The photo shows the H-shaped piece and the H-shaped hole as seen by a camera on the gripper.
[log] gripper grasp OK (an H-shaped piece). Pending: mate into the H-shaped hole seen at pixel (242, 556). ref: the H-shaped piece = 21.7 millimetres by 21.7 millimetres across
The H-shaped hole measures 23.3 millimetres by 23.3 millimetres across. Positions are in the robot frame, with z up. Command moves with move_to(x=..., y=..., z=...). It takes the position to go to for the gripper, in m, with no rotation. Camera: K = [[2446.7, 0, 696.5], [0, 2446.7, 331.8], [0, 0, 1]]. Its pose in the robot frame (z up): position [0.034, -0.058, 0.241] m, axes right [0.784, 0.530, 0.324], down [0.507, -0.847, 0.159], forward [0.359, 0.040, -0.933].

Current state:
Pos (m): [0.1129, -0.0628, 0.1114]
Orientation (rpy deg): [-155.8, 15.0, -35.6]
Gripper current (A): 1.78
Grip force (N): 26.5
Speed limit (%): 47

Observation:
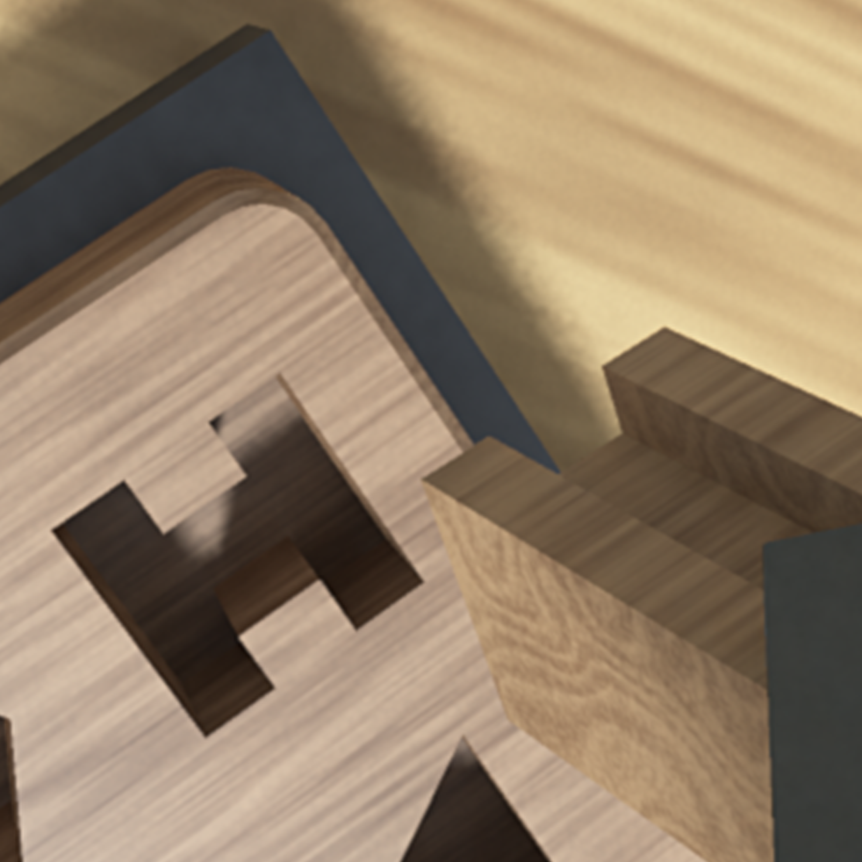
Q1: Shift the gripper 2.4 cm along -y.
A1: move_to(x=0.1129, y=-0.0868, z=0.1114)
